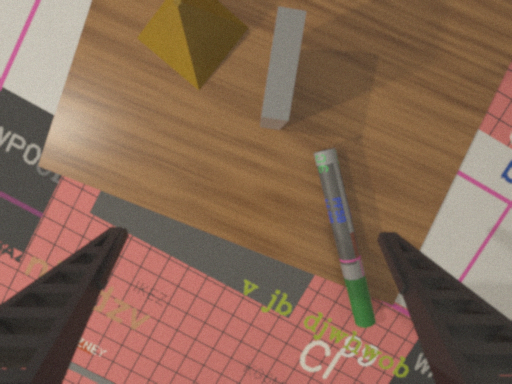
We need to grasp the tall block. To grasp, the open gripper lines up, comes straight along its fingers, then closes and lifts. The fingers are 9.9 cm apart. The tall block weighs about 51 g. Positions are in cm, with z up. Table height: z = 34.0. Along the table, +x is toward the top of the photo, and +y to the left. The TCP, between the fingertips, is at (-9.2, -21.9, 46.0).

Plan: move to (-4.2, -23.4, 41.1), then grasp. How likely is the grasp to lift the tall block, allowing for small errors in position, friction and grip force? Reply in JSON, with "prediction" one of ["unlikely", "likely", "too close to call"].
{"prediction": "unlikely"}

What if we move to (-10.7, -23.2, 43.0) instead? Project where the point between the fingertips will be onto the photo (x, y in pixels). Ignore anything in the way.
(279, 247)

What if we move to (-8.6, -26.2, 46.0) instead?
(361, 217)
